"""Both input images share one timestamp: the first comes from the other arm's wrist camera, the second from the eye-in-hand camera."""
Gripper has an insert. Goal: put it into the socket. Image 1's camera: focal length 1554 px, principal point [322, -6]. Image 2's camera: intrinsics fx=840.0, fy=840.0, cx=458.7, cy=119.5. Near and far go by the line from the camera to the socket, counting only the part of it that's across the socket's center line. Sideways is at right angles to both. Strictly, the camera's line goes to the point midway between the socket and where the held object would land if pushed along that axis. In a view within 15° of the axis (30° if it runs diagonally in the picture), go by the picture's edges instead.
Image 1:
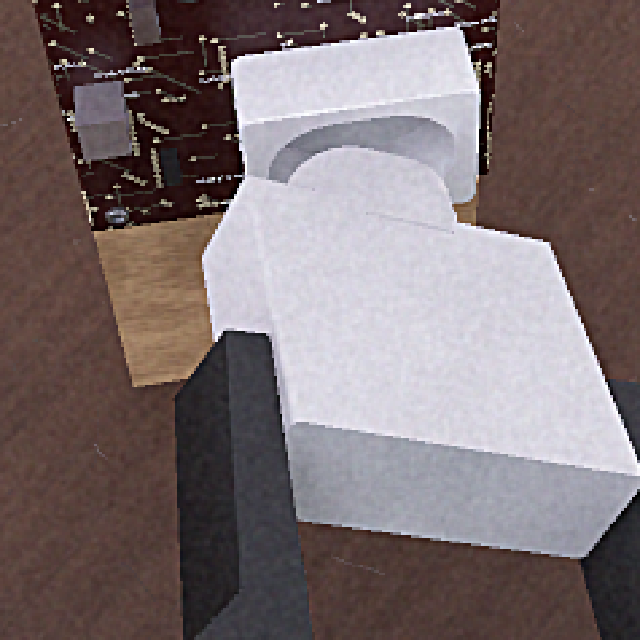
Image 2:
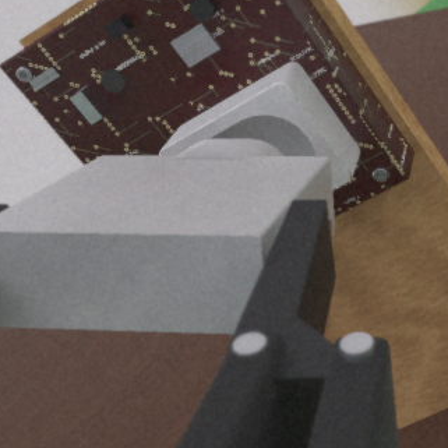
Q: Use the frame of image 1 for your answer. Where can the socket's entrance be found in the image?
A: [363, 164]

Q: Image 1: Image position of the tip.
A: [363, 195]

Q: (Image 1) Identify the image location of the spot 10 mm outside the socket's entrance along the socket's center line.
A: [373, 212]

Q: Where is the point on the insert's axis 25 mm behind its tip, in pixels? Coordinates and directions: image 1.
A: [395, 305]

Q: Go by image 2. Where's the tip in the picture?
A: [237, 176]

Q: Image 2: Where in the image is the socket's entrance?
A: [255, 166]

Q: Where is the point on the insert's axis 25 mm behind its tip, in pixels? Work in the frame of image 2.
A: [195, 212]

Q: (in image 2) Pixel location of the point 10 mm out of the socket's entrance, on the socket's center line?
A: [244, 185]

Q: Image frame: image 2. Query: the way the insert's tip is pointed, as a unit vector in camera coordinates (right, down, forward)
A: [0.11, -0.25, 0.96]

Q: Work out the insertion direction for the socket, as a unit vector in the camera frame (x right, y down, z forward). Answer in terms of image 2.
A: [0.04, -0.41, 0.91]

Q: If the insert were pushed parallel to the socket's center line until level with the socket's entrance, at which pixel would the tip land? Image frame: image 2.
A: [246, 161]

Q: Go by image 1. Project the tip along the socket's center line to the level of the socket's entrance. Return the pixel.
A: [356, 157]

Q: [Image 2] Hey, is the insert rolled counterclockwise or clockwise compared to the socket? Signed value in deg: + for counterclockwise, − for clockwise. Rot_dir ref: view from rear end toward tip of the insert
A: -29

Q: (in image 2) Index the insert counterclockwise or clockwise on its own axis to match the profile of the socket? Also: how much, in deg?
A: 29° counterclockwise

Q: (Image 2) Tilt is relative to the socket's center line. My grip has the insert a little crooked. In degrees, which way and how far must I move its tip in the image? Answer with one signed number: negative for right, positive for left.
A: 8°

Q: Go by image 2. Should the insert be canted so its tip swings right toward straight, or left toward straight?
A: Left

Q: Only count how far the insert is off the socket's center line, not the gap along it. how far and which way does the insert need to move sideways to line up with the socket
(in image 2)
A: 2 mm right

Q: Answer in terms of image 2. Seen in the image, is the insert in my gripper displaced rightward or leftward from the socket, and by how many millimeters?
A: Leftward, 2 mm

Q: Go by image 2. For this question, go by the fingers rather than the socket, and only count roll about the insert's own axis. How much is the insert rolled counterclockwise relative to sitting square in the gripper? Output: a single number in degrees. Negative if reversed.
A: 0

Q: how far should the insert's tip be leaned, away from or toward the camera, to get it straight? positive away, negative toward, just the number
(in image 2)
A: -6°

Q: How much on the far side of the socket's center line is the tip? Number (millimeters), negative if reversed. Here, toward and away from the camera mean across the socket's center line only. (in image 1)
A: -2

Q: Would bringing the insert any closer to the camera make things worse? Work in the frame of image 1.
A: Yes

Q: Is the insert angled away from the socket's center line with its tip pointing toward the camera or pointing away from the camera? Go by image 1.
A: Away
